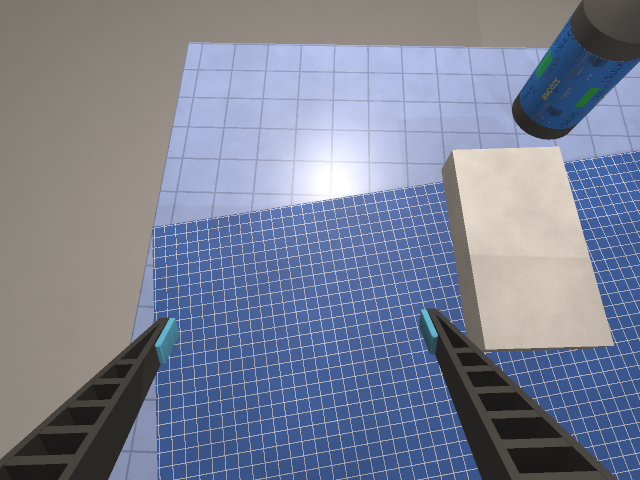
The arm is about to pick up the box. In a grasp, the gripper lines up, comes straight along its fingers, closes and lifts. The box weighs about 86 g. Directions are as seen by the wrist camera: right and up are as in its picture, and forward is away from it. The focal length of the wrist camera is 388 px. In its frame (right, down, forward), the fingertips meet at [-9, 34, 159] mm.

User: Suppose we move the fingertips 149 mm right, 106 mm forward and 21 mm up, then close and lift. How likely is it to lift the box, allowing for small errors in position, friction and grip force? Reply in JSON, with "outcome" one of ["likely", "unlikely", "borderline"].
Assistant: {"outcome": "likely"}

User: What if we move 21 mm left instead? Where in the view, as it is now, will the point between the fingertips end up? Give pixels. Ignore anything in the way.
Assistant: [248, 321]

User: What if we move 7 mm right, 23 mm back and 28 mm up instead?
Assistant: [313, 256]

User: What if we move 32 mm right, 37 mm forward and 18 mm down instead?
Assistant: [365, 342]

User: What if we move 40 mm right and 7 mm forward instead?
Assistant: [393, 318]

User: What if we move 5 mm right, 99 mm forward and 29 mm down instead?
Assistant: [314, 333]

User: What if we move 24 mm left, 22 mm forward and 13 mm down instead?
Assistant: [250, 338]

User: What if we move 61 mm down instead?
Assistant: [298, 471]

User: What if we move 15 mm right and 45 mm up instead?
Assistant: [334, 211]
